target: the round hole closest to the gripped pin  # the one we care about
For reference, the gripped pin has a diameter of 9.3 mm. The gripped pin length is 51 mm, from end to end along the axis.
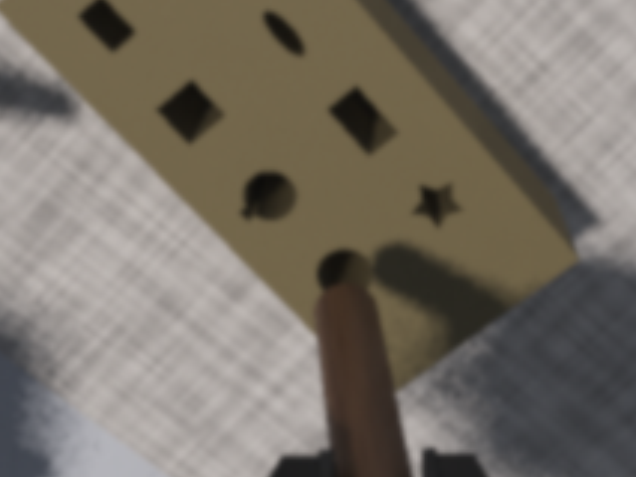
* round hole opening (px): (344, 274)
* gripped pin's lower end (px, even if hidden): (345, 306)
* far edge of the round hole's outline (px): (343, 300)
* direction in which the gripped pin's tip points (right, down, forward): [-0.11, -0.38, 0.92]
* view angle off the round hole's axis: 27°
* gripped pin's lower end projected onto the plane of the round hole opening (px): (348, 241)

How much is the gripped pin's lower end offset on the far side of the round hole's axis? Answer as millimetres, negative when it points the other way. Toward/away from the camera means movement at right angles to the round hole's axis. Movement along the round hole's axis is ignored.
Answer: -6

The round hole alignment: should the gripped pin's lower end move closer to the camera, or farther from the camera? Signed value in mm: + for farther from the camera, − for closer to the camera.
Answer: 6

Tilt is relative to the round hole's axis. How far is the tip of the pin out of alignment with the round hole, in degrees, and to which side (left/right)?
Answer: 6 degrees, left

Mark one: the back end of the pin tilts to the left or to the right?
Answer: right

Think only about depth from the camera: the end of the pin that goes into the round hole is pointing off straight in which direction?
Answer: Toward the camera

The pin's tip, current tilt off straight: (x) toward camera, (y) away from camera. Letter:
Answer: x
